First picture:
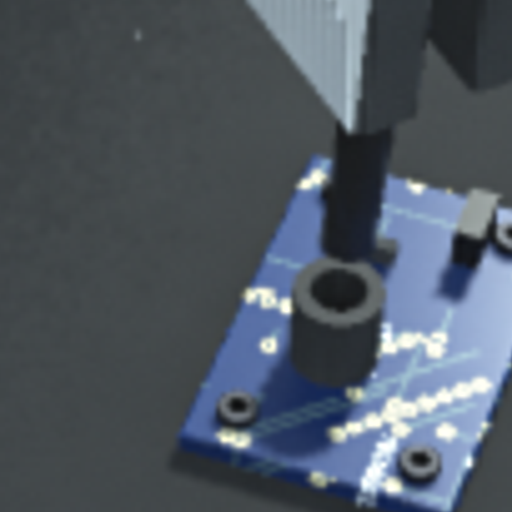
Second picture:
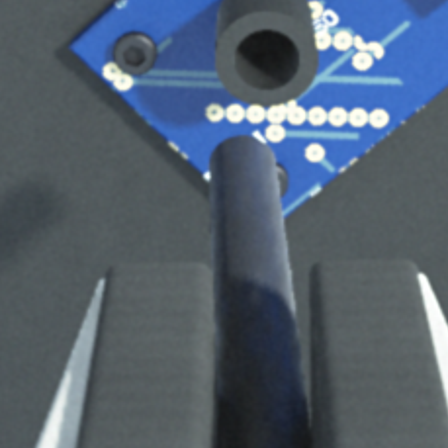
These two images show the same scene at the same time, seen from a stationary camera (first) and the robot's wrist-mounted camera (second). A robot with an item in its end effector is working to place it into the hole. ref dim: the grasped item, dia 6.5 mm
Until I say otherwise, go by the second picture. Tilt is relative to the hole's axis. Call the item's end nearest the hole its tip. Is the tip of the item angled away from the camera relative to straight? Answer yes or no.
no
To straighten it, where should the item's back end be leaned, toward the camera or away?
It should be leaned toward the camera.
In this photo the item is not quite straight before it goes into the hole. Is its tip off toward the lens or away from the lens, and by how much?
Toward the lens, 2°
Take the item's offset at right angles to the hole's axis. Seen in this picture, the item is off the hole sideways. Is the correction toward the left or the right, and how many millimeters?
Toward the right, 2.7 mm
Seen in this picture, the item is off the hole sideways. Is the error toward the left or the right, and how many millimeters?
Toward the left, 2.7 mm
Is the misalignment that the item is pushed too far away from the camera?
Yes
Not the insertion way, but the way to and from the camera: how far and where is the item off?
4.8 mm too far from the camera
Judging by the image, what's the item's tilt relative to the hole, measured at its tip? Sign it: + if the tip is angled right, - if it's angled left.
-2°
